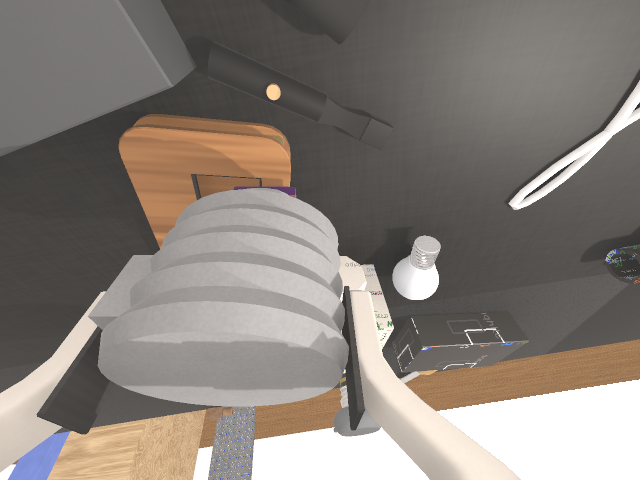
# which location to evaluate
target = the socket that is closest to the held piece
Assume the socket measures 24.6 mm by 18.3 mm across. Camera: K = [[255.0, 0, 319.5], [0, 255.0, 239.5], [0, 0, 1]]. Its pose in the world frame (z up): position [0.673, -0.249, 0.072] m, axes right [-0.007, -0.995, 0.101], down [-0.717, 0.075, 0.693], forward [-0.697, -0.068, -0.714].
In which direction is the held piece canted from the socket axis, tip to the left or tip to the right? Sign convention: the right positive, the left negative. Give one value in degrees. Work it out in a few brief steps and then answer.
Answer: Tip at (268, 204)
50 mm back along its center line: (243, 307)
If it were straight, that would be at (260, 311)
The difference has a component of 17.6 px to the left
At about 3.75 px/mm, that's 17.6 / 3.75 = 4.7 mm
Its back end leans asin(4.7 / 50) = 5° that way, so its tip points to the right
Answer: 5
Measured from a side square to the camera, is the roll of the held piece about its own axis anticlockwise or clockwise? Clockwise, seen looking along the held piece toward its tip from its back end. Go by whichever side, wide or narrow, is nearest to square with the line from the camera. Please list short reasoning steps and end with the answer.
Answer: Across its tip, its midline runs from (241, 203) to (295, 204)
Square to the camera, that would run from (240, 196) to (294, 211)
So it's rolled about 17° anticlockwise
Answer: Anticlockwise
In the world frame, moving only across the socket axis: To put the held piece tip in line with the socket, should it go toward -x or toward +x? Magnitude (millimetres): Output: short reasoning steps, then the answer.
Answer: Move to the right ≈ -15.6 mm, along [-0.32, -0.95, 0.00]
Move further from the camera ≈ 3.6 mm, along [-0.95, 0.32, 0.00]
x: -15.6 × -0.32 + 3.6 × -0.95 = 1.6 mm
Answer: +x, 1.6 mm
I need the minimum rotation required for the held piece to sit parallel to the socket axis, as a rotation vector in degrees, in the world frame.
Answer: [5, -2, 0]
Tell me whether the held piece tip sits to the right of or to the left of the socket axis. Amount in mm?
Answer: Right, 15.6 mm
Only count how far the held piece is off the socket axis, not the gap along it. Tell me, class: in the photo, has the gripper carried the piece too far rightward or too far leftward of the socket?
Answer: It has carried it too far rightward.
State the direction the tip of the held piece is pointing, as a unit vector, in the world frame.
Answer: [-0.04, -0.08, -1.00]
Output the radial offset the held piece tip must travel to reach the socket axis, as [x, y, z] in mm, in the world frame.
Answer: [1.6, 16.0, 0.0]
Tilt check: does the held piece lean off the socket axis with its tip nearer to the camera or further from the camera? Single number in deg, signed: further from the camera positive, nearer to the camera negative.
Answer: 1
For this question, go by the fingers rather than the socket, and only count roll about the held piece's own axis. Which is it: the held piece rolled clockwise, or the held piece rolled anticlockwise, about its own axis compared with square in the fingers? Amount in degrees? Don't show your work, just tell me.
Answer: 0 degrees
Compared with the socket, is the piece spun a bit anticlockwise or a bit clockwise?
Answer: anticlockwise
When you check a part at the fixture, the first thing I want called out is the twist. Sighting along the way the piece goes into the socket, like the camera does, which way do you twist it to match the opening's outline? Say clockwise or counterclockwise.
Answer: clockwise
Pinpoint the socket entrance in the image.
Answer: (229, 197)
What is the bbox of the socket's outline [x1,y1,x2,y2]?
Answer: [193, 176, 260, 215]
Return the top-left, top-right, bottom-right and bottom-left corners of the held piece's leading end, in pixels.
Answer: (237, 186), (294, 186), (296, 220), (244, 219)
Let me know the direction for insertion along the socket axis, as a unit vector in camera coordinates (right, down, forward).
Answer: [-0.10, -0.69, 0.71]
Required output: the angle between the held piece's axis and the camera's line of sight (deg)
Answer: 35 degrees
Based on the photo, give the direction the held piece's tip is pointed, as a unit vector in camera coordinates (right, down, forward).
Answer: [-0.02, -0.66, 0.75]
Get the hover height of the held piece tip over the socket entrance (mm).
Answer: 4.2 mm
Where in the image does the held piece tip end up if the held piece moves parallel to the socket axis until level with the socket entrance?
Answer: (268, 198)
